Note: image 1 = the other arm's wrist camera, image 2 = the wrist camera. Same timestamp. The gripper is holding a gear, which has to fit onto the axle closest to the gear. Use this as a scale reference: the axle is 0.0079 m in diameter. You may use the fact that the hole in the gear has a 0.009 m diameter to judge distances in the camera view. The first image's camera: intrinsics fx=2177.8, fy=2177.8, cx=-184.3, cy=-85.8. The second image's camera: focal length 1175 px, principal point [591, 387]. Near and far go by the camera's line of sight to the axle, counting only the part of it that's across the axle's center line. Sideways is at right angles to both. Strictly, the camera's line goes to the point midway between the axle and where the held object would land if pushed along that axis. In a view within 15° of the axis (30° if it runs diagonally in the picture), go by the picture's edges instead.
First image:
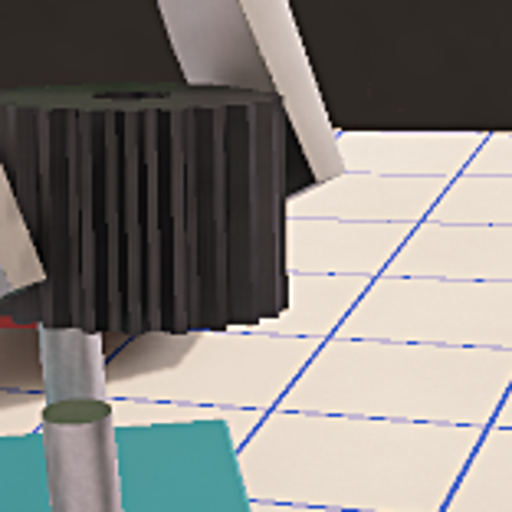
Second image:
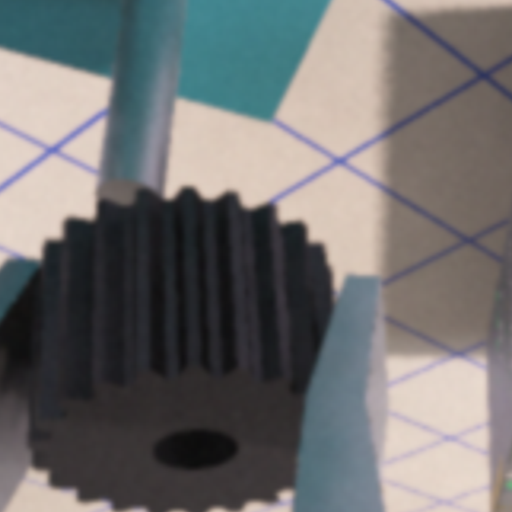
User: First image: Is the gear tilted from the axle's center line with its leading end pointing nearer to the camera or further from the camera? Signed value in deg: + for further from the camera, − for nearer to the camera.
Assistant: -8

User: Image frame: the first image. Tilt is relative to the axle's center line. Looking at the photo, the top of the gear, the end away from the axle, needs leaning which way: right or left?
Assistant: left

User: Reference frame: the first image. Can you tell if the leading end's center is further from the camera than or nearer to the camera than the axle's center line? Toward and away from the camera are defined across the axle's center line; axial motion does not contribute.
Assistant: further

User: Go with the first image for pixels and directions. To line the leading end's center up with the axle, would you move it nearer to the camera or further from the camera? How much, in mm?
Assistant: nearer, 2.4 mm

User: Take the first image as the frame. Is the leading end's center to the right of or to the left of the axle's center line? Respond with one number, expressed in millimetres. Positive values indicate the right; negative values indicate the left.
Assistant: 7.6

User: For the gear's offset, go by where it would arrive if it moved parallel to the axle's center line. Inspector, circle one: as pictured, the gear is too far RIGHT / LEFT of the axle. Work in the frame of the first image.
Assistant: Right

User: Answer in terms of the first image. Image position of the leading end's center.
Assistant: [134, 304]

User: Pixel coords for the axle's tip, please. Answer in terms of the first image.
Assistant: [76, 411]

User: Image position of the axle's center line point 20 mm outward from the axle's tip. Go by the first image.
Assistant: [58, 237]

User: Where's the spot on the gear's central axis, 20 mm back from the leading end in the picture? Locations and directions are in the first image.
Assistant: [130, 124]

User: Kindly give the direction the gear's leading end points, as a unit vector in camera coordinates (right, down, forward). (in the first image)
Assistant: [0.02, 1.00, 0.01]

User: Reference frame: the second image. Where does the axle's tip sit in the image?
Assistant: [129, 198]

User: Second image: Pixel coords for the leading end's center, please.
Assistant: [190, 279]

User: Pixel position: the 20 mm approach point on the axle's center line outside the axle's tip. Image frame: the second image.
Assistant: [110, 344]

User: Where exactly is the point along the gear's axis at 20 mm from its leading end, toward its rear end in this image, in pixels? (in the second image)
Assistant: [195, 424]

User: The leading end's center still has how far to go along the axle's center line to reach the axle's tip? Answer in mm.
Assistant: 10.9 mm

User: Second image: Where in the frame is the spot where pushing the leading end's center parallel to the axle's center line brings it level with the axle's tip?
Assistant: [197, 203]

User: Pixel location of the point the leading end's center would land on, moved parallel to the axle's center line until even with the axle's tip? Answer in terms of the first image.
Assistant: [143, 398]
